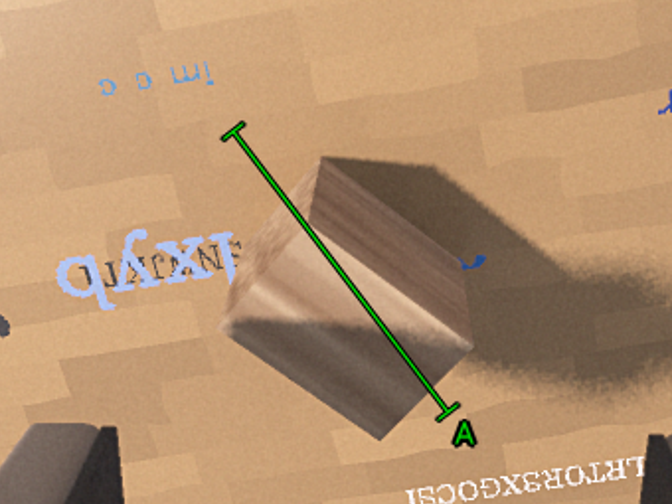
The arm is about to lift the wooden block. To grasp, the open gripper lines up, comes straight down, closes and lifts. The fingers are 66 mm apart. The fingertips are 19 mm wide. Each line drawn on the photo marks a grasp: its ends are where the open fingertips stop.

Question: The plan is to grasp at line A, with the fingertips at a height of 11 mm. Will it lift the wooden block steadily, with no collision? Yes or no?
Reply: Yes
